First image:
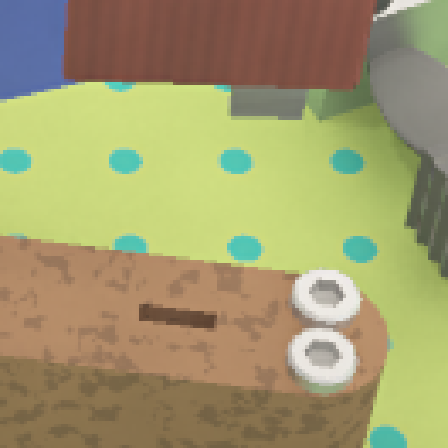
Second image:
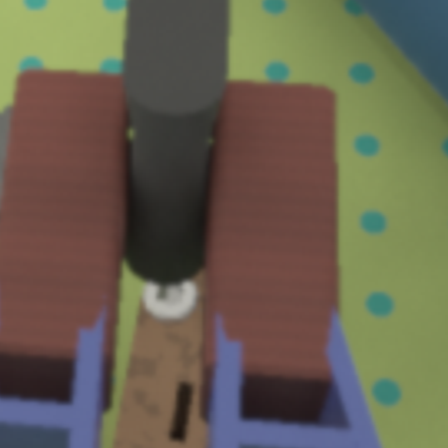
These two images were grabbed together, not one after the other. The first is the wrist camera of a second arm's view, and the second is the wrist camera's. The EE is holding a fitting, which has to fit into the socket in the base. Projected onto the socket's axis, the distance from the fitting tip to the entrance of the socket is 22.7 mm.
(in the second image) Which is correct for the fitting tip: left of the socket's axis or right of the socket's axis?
Left

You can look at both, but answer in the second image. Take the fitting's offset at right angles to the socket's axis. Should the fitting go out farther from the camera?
No

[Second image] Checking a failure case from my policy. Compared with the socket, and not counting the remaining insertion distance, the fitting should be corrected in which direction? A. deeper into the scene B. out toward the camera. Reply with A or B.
B

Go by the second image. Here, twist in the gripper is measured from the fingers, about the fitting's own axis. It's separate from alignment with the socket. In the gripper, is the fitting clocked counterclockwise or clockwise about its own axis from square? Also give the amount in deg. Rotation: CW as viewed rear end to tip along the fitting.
0 deg

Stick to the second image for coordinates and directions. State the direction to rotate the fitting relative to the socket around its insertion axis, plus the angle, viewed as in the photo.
clockwise, 6°

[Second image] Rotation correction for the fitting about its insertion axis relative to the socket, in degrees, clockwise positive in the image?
+6

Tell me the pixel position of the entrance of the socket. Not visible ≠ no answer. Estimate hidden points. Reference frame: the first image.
(177, 317)

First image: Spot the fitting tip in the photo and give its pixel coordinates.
(265, 113)

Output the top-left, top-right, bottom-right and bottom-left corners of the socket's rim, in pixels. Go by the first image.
(140, 303), (217, 313), (215, 330), (138, 320)

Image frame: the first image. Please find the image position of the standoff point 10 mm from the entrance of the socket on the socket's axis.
(187, 242)

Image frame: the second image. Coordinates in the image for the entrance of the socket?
(181, 411)

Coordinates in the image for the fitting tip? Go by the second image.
(163, 273)

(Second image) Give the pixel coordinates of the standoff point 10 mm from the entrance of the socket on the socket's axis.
(185, 376)

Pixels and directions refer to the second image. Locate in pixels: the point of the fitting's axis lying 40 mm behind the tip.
(177, 27)

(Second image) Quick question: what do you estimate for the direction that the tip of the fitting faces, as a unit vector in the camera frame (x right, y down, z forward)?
[0.09, 0.55, 0.83]

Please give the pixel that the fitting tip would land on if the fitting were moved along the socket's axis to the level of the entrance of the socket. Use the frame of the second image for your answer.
(158, 364)

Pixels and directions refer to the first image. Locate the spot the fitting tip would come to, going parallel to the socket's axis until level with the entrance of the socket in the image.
(235, 293)
